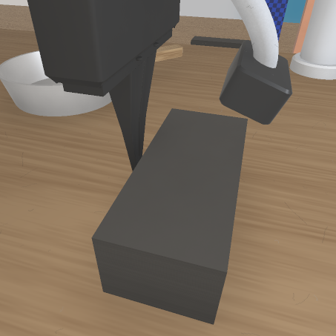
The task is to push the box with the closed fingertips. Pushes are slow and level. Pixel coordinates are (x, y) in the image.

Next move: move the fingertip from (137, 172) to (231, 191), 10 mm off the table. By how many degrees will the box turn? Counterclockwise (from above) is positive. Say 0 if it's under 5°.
-39
